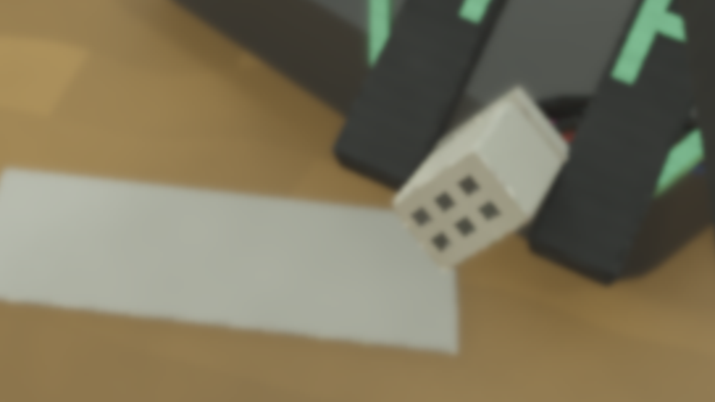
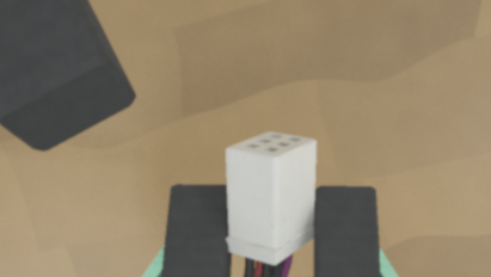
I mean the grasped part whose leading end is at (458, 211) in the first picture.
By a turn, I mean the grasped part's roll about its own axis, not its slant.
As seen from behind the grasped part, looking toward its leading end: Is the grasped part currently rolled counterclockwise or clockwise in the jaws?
Counterclockwise
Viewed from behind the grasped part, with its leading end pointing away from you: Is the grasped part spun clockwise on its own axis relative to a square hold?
No
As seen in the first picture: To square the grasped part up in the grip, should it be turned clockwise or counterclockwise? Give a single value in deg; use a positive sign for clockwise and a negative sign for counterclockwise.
-31
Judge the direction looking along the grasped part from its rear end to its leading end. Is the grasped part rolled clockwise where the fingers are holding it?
No
